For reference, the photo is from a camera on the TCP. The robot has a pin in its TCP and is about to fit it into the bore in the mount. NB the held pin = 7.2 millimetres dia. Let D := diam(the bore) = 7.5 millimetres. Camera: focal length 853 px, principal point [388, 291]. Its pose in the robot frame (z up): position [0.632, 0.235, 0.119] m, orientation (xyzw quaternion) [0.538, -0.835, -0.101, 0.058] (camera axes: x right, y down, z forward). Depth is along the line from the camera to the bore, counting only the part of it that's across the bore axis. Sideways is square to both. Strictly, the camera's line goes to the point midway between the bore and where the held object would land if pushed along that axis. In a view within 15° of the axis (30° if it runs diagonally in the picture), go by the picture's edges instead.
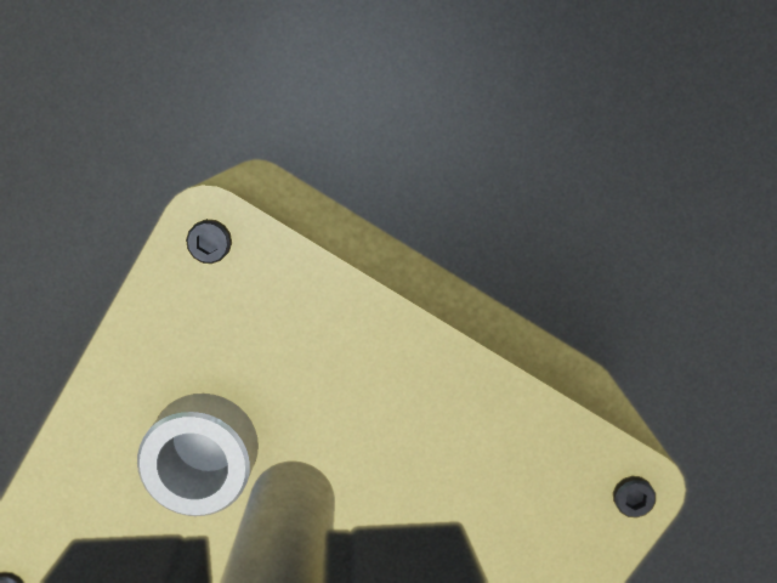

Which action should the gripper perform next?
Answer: Tilt the pin's tail end 7 deg away from the camera, pivoting on its tip. Move the pin 9.8 mm left and 8.5 mm away from the camera. Then guide it straight in.

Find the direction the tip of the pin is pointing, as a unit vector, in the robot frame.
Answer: [-0.09, 0.10, -0.99]

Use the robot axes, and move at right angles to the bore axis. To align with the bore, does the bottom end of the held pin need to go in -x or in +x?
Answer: +x

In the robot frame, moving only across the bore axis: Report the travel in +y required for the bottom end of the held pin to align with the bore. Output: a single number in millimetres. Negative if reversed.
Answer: 12.9

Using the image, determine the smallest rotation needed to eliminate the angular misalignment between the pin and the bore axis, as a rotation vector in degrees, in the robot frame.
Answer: [-6, -5, 0]

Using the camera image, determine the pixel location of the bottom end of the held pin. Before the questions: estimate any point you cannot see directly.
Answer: [293, 498]

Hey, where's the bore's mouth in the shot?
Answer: [192, 466]

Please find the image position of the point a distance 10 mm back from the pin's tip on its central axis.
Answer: [283, 546]

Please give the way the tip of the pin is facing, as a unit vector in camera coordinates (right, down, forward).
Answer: [-0.04, -0.11, 0.99]

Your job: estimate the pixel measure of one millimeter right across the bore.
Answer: 9.8

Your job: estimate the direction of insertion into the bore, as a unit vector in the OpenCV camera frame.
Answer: [0.01, -0.23, 0.97]

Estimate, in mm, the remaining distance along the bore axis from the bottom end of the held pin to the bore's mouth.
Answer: 14.7 mm

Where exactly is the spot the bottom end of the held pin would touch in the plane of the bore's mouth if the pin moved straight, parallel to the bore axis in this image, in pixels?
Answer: [310, 430]

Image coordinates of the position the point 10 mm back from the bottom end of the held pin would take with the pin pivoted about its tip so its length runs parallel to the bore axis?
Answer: [276, 561]
